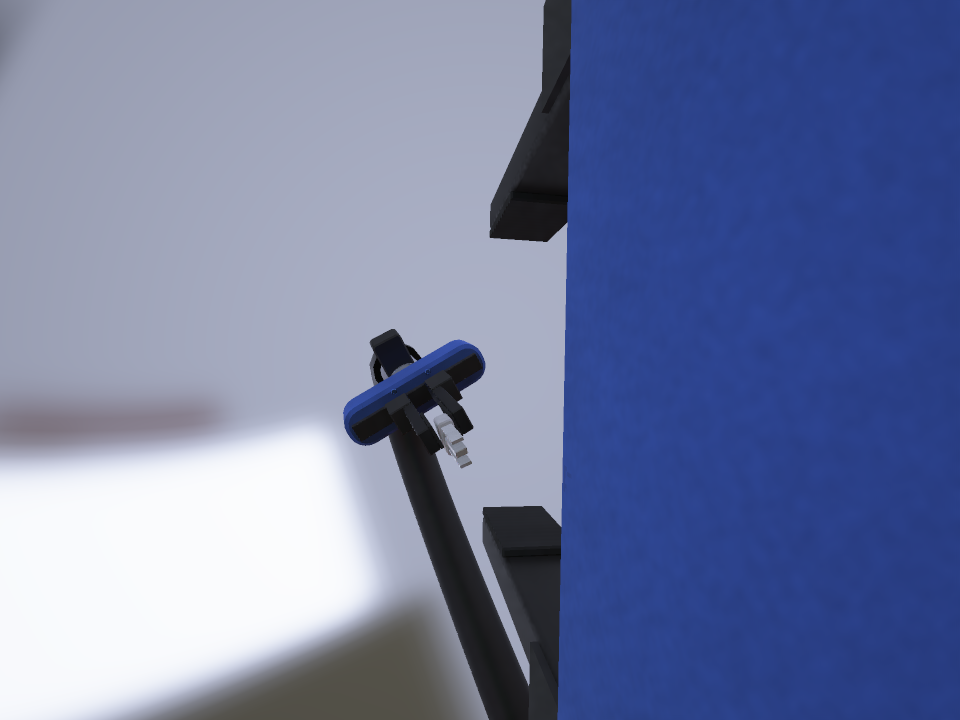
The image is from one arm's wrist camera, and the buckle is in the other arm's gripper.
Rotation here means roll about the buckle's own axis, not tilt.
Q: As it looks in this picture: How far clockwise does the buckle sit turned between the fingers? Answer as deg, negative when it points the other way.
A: +9
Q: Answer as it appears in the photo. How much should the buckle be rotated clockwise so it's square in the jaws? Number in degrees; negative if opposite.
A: -9
